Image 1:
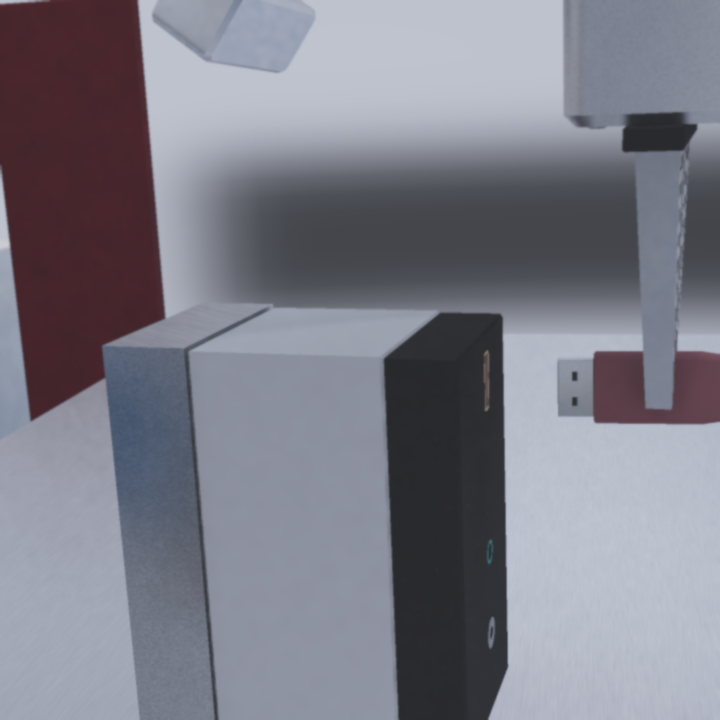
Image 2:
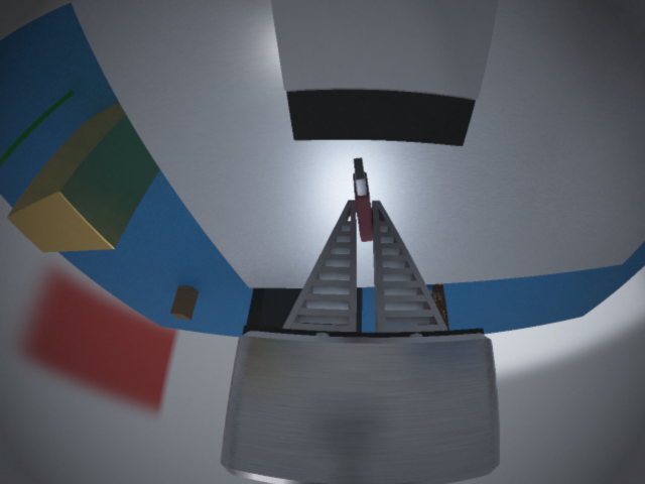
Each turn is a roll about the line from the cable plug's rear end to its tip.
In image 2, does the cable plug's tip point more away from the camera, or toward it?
toward

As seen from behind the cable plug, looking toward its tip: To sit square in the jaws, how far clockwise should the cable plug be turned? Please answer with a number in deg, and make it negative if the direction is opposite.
-3

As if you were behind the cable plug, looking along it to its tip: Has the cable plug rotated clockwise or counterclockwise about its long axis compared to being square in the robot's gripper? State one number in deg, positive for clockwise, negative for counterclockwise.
3
